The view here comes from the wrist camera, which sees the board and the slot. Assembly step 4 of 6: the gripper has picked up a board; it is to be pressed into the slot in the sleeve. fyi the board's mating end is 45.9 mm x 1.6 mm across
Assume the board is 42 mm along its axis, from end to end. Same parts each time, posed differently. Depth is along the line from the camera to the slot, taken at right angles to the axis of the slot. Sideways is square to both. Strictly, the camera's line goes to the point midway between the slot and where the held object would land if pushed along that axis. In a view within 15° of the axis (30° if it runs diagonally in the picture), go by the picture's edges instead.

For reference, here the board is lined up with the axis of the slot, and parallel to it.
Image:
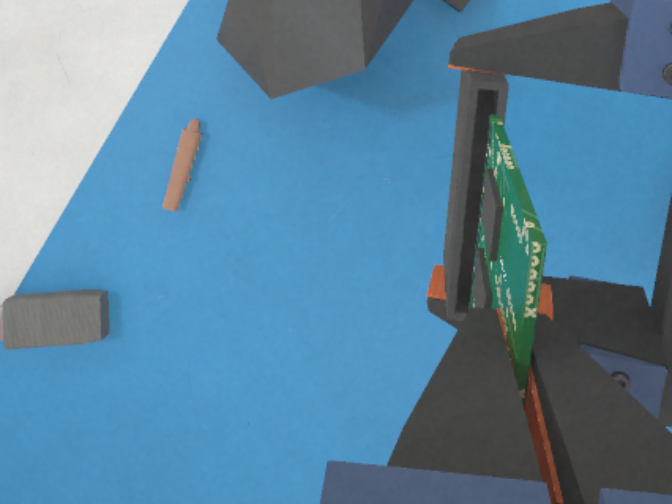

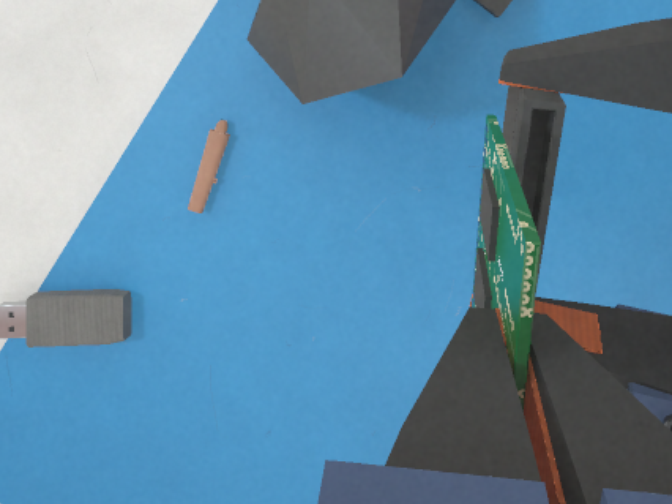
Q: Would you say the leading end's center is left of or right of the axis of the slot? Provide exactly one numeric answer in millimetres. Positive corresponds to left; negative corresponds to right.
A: +8.0

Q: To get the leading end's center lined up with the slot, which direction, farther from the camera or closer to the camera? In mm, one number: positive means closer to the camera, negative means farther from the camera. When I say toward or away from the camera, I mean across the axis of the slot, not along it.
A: -2.8

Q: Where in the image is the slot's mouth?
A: (525,233)

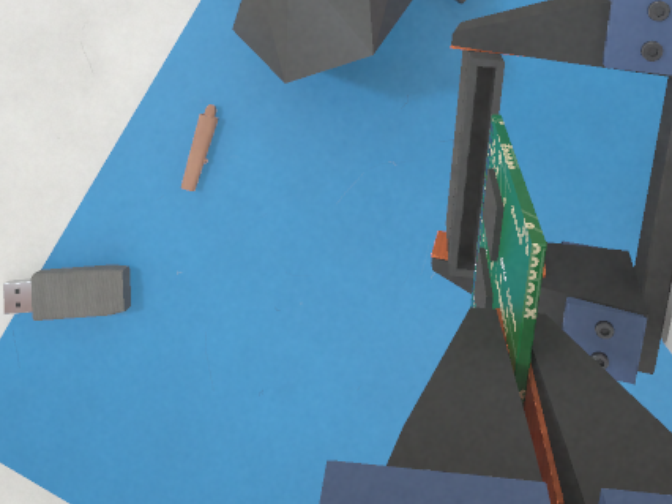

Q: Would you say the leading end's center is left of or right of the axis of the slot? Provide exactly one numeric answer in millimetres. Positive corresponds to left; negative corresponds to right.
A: +0.8

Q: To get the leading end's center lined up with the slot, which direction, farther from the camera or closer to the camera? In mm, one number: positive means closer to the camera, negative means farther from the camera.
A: +0.5

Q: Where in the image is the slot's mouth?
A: (475,173)

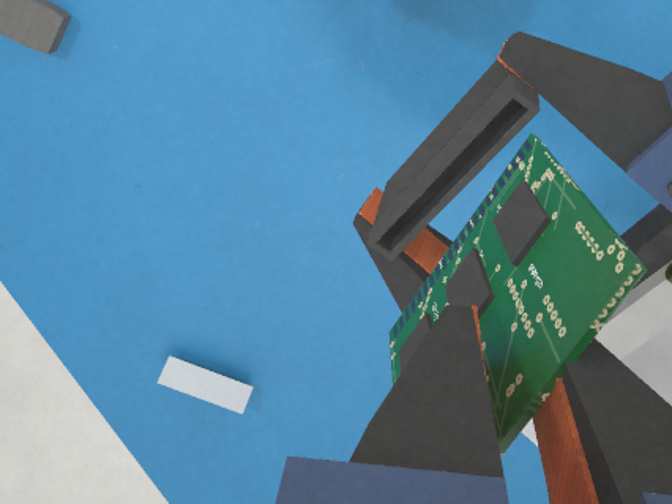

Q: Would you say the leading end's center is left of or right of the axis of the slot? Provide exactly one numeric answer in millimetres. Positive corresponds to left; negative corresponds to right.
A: -4.3

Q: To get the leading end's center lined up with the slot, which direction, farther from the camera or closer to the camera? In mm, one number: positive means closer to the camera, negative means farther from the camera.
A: -2.2

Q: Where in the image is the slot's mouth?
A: (446,182)

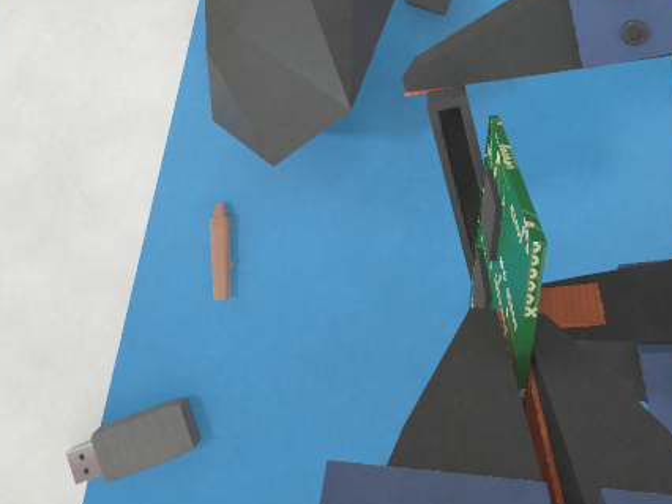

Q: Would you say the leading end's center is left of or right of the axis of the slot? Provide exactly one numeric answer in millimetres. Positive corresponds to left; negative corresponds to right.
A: -0.1

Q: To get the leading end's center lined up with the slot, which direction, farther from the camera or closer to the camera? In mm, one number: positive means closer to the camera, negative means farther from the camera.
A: +0.4

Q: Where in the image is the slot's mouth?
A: (479,233)

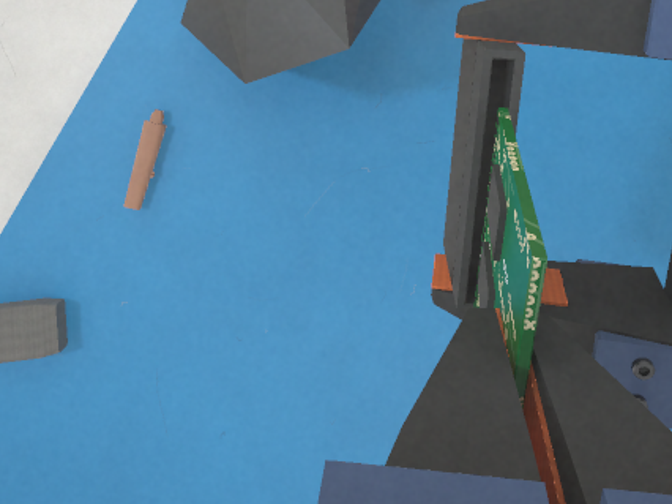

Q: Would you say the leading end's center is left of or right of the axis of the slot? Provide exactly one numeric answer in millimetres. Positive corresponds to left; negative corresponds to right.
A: +2.7

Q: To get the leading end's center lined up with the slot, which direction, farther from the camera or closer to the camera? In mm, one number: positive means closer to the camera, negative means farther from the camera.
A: +5.5

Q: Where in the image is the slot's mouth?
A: (489,188)

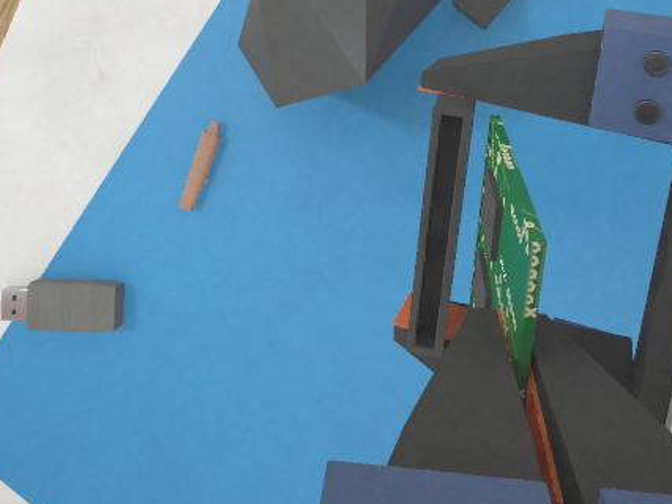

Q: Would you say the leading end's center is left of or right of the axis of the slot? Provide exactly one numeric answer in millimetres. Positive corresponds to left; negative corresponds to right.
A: -7.8

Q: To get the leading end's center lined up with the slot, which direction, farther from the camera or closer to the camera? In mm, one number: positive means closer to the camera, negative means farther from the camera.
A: -3.8

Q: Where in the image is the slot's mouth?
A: (437,237)

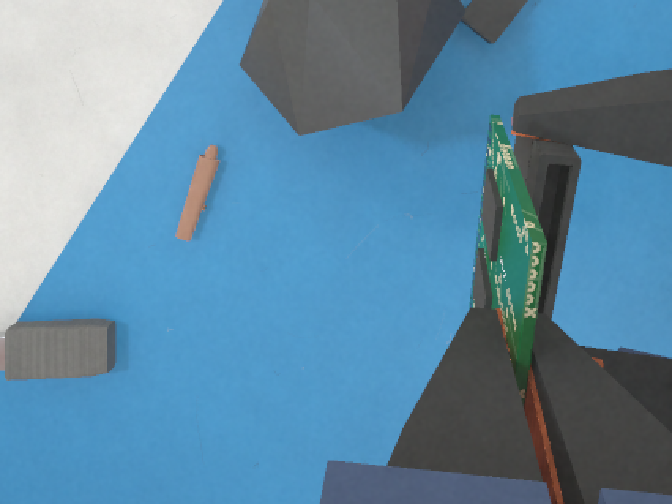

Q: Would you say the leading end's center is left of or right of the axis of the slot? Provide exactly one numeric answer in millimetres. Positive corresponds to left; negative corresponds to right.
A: +7.7

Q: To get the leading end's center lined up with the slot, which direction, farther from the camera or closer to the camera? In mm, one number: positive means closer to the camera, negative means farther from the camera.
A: -12.8

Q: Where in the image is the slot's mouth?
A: (537,286)
